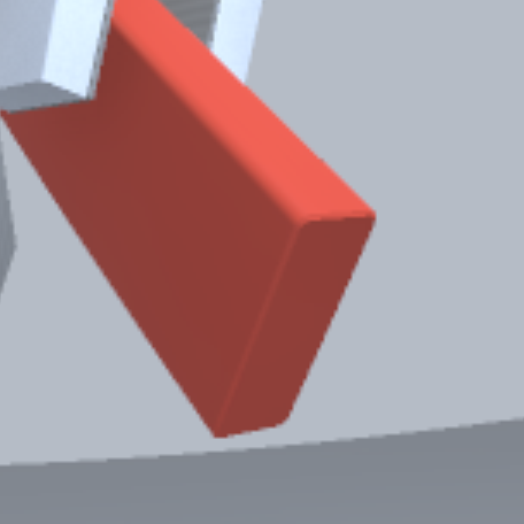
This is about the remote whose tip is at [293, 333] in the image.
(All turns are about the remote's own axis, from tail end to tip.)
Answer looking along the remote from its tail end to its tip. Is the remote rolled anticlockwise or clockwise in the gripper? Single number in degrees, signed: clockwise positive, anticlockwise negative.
20

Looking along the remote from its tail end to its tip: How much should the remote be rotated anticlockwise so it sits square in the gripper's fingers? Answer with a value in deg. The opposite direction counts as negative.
20

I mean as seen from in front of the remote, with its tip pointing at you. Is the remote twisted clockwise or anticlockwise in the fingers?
Anticlockwise
